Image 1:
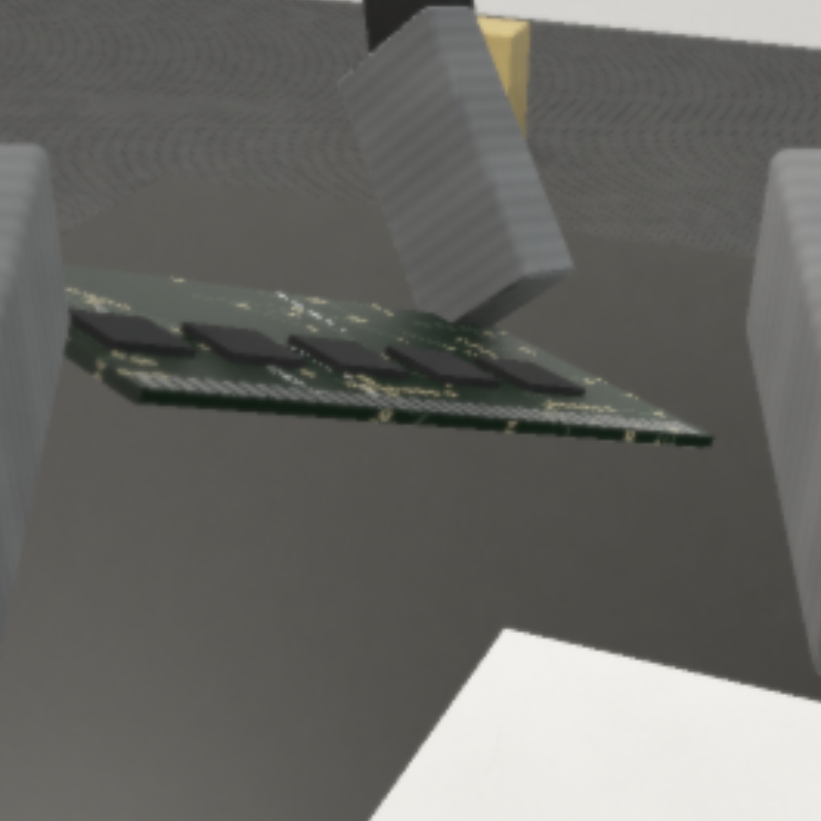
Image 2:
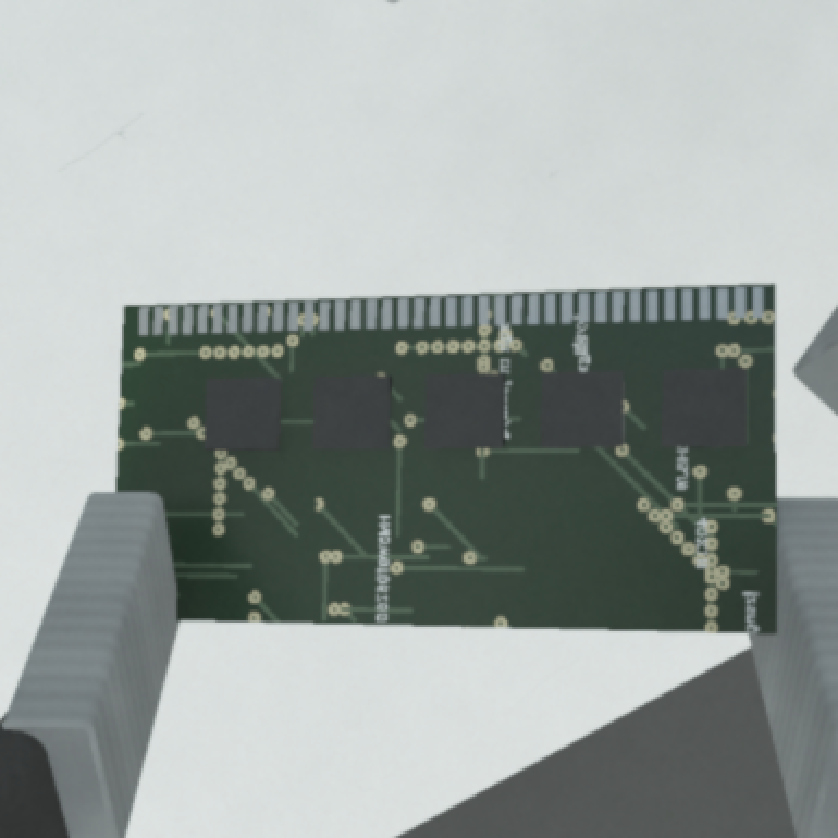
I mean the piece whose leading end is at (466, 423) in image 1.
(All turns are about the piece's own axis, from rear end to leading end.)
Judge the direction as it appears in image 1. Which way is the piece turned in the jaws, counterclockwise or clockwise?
Clockwise

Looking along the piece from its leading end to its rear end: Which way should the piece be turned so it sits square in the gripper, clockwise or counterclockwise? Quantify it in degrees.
Counterclockwise, 12°

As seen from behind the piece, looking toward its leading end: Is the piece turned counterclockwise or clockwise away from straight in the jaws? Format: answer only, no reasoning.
Counterclockwise

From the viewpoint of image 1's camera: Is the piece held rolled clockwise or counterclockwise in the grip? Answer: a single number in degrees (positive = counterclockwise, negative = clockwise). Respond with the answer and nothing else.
-12
